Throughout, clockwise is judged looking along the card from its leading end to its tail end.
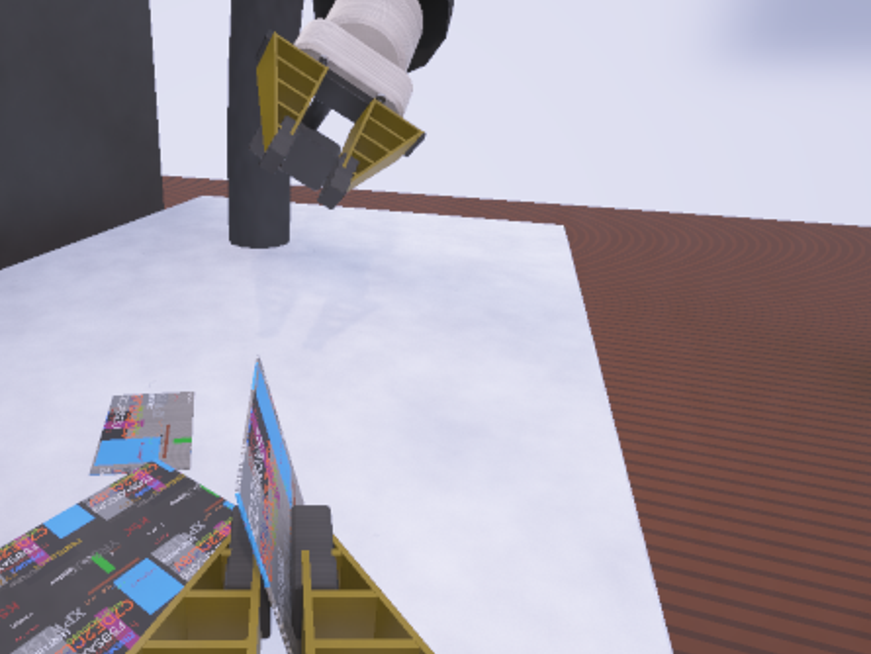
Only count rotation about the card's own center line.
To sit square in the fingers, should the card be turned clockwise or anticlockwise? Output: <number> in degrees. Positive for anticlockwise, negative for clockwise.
16
